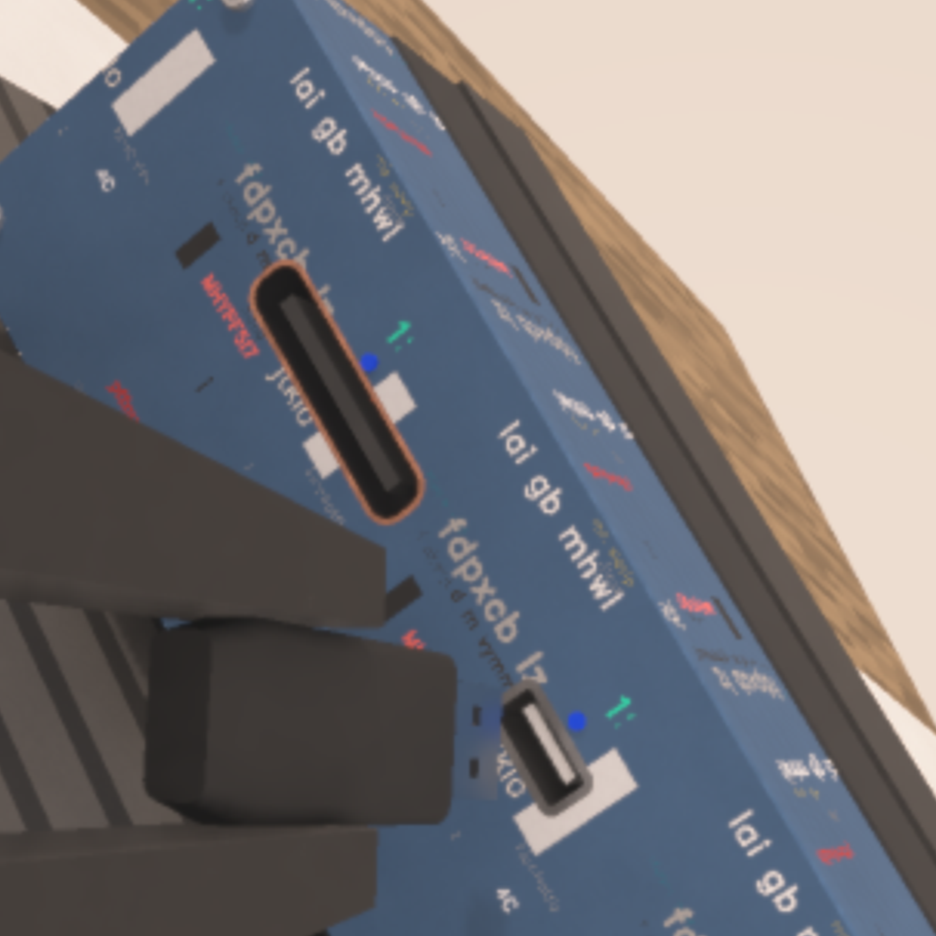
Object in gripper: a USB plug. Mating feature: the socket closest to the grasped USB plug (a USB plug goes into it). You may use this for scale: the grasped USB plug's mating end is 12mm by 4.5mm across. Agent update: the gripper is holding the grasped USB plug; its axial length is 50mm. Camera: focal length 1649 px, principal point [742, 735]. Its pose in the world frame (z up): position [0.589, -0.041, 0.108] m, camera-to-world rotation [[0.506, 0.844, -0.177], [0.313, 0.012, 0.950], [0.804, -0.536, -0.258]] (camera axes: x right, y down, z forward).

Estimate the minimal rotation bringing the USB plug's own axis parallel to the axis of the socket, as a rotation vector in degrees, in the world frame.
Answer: [1, 0, 2]
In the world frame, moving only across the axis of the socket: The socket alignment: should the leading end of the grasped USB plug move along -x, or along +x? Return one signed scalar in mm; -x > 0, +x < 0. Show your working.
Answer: Move toward the bottom of the picture ≈ 0.3 mm, along [0.84, 0.00, -0.54]
Move to the far side ≈ -2.3 mm, along [-0.54, 0.00, -0.84]
x: 0.3 × 0.84 + -2.3 × -0.54 = 1.5 mm
So: -1.5
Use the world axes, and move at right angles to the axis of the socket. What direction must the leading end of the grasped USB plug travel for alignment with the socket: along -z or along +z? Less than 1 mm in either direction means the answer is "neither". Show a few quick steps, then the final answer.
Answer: Move toward the bottom of the picture ≈ 0.3 mm, along [0.84, 0.00, -0.54]
Move to the far side ≈ -2.3 mm, along [-0.54, 0.00, -0.84]
z: 0.3 × -0.54 + -2.3 × -0.84 = 1.8 mm
So: +z
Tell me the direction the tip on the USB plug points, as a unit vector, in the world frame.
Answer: [0.03, 1.00, -0.02]
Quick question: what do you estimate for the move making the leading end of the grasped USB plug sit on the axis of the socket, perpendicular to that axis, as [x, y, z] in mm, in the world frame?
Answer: [1.5, 0.0, 1.7]
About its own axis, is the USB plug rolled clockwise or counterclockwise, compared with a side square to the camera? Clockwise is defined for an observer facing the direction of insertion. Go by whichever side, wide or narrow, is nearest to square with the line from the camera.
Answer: Counterclockwise
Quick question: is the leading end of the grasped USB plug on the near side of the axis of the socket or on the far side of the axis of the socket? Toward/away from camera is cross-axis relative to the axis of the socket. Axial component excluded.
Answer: Far side
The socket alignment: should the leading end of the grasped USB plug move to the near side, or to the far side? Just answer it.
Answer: Near side
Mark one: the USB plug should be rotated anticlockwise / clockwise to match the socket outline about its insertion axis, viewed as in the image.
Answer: anticlockwise
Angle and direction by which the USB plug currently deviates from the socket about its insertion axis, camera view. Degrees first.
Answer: 34° clockwise
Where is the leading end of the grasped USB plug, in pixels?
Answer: [481, 743]
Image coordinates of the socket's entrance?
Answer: [539, 747]
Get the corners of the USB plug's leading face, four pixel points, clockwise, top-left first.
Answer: [465, 686], [503, 687], [498, 802], [459, 800]
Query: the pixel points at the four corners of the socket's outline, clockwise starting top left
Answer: [494, 711], [529, 686], [585, 784], [549, 808]
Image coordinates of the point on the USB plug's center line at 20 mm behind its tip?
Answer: [381, 734]
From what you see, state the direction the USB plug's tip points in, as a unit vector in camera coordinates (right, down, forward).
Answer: [0.32, 0.05, 0.95]
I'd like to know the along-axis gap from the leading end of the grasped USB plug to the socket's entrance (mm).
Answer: 9.3
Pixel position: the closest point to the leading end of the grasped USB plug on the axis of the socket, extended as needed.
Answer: [501, 747]
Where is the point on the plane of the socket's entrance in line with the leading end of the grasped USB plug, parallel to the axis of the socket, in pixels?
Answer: [520, 744]
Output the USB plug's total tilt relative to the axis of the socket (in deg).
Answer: 2
